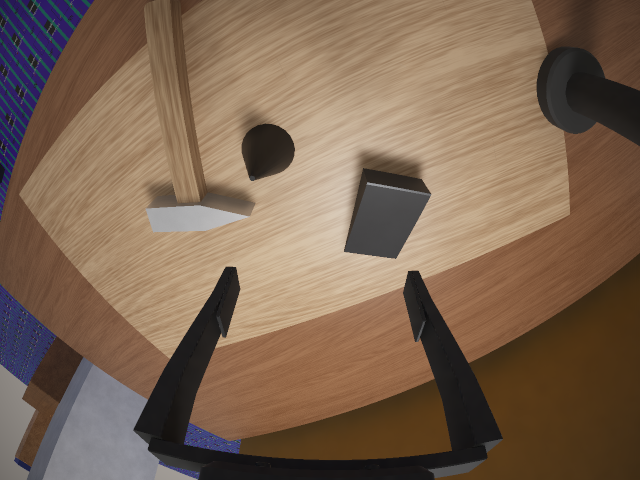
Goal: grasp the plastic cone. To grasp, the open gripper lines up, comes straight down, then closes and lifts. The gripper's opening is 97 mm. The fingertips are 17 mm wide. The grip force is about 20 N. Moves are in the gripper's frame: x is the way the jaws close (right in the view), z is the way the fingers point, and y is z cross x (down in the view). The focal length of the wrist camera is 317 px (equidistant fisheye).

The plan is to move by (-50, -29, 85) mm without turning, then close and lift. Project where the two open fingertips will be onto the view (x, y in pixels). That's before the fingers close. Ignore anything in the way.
(199, 176) and (322, 175)

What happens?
It's held firmly, and lifts cleanly.

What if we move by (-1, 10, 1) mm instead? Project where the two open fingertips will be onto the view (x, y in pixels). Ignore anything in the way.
(239, 290) and (400, 294)

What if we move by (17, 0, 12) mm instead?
(270, 266) and (427, 268)

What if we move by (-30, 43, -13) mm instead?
(201, 337) and (349, 345)

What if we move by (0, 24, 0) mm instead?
(244, 306) and (398, 310)
